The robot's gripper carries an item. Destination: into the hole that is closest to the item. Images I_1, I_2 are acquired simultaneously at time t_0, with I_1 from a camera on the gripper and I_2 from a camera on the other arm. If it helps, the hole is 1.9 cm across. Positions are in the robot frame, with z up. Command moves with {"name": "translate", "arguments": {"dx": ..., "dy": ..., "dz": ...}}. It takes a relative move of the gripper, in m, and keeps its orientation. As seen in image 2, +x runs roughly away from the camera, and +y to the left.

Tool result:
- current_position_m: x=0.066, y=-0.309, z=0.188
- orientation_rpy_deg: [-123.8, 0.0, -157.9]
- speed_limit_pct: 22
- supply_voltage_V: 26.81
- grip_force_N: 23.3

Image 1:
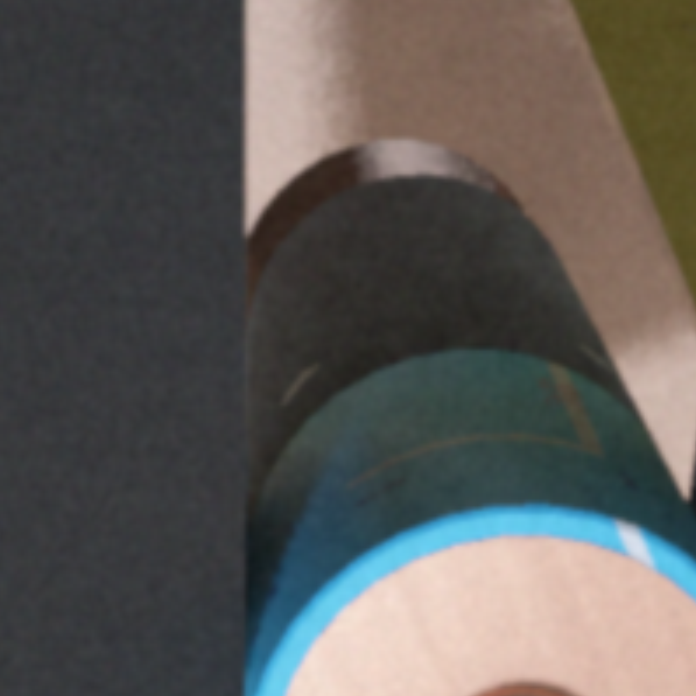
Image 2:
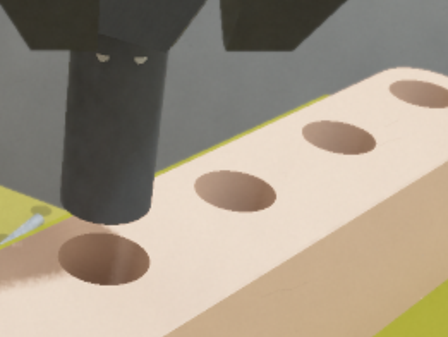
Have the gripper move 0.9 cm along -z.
{"name": "translate", "arguments": {"dx": 0.000, "dy": 0.000, "dz": -0.009}}
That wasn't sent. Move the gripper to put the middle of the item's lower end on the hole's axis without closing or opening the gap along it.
{"name": "translate", "arguments": {"dx": 0.000, "dy": -0.001, "dz": 0.000}}
